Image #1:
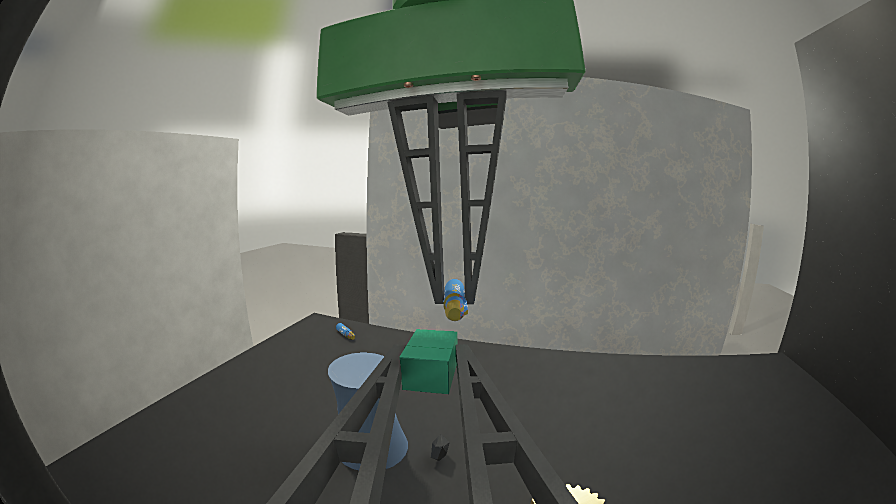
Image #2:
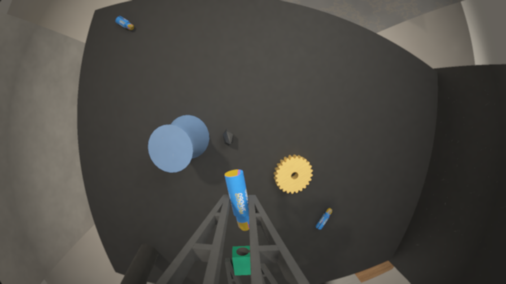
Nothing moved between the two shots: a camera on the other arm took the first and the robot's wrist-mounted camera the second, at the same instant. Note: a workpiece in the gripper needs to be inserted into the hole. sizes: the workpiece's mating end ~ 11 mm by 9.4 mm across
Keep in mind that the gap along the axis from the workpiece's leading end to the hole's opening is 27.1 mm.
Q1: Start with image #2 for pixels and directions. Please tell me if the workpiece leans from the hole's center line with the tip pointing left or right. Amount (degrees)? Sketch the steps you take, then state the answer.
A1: Tip at (245, 228)
30 mm back along its center line: (237, 191)
If it were straight, that would be at (243, 191)
The difference has a component of 6.2 px left
At about 1.55 px/mm, that's 6.2 / 1.55 = 4.0 mm
Its tail end leans asin(4.0 / 30) = 8° that way, so its tip points right
Answer: right, 8°
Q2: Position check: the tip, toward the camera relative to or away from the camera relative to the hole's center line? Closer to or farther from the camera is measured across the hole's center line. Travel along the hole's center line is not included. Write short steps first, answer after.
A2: Image #2: tip at (245, 228), hole at (242, 251)
Image #1: tip at (454, 314), hole at (437, 345)
Let g be the gap along the axis, d the offset away from image #2's camera, and s the offset to the right in image #2
s ≈ 3.6 mm
In image #2 it looks 17.1 mm out along the axis: 0.72 g + 0.7 d - 0.01 s = 17.1
In image #1 it looks 16.7 mm out along the axis: 0.48 g - 0.83 d + 0.3 s = 16.7
Solving: g = 26.9 mm, d = -3.2 mm
Answer: toward
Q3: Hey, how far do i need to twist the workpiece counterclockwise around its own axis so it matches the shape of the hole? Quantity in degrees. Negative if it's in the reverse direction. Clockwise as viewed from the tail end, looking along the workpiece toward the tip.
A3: 2
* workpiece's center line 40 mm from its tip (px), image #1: (454, 290)
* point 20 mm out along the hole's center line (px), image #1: (445, 326)
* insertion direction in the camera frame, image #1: [-0.14, 0.17, -0.98]
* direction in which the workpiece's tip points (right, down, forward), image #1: [0.00, 0.16, -0.99]
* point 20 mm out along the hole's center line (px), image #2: (241, 233)
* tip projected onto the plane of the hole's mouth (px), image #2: (247, 254)
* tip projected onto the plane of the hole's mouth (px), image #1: (446, 338)
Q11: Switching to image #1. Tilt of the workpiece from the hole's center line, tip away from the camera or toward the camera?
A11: toward
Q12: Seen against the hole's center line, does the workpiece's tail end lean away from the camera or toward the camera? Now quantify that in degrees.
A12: away, 3°
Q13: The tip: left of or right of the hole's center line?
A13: right
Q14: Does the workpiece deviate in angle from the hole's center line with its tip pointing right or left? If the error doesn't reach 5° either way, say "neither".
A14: right
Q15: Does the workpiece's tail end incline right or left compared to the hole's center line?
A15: left
